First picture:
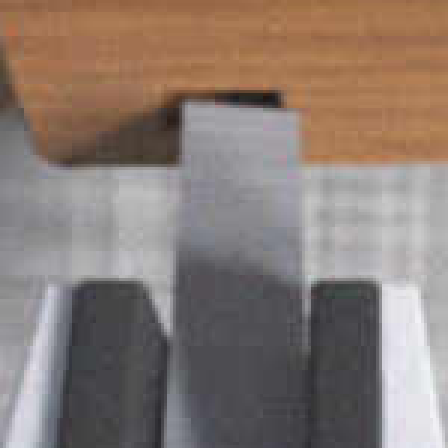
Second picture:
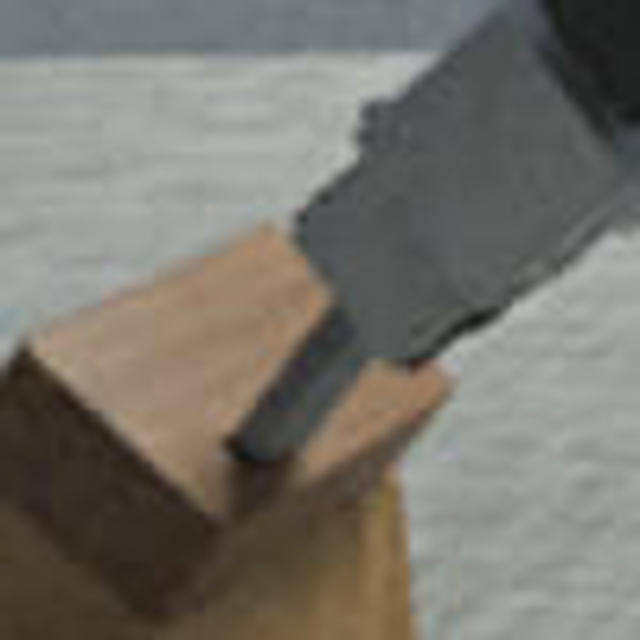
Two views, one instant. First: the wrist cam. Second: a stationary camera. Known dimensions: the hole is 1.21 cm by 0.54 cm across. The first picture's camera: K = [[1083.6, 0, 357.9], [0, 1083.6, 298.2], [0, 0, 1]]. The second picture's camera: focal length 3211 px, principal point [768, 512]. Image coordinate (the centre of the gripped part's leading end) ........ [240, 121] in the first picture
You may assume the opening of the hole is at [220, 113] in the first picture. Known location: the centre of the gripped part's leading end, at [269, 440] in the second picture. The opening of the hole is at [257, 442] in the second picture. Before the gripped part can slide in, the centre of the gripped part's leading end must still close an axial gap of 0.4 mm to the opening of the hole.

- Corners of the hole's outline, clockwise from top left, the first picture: [160, 95], [276, 94], [279, 131], [167, 132]
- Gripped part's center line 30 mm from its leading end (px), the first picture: [236, 351]
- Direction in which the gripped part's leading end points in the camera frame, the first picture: [-0.06, -0.79, 0.61]
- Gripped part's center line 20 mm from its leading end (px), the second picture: [352, 331]
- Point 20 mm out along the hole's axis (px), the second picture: [338, 336]
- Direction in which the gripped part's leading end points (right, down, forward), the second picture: [-0.60, 0.70, 0.39]
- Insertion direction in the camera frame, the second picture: [-0.59, 0.68, 0.43]
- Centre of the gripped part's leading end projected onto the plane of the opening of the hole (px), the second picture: [267, 442]
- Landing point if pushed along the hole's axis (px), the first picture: [240, 118]

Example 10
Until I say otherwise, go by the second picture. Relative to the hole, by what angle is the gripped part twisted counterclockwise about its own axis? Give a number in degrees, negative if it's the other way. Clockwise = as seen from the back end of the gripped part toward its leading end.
-10

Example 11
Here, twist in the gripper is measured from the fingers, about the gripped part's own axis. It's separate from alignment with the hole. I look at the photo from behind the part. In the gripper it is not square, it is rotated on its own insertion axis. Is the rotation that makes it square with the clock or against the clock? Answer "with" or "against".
against

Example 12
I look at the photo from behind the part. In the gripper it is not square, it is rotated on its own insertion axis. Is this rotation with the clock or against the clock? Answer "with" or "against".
with

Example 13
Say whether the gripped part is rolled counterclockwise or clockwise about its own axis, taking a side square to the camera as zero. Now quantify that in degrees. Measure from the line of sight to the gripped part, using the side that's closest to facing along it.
Unclear from this view: somewhere between 48° clockwise and 14° clockwise. A closer look or another angle would help.

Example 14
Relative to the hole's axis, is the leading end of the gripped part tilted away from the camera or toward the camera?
Toward

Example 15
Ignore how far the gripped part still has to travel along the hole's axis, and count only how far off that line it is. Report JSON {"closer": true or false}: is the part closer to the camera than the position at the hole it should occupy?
{"closer": false}

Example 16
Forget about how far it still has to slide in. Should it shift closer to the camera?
Yes

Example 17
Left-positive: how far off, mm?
-1.1 mm

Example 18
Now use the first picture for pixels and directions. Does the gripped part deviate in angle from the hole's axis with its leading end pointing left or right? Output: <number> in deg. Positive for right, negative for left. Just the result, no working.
-2

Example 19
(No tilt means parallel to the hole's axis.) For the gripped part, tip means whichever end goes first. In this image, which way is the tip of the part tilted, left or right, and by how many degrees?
Left, 2 degrees

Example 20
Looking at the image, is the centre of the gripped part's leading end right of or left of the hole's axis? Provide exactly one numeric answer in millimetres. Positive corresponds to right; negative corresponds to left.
+2.1

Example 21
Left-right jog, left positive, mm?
2.1 mm
